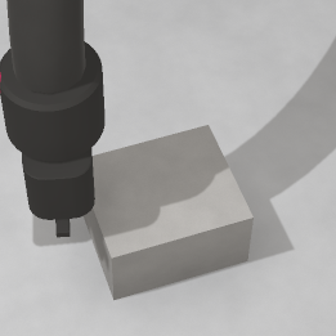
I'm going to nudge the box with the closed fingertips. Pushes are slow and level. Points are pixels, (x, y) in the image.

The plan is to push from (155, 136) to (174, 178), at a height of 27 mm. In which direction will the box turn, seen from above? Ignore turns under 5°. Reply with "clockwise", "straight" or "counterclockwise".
clockwise
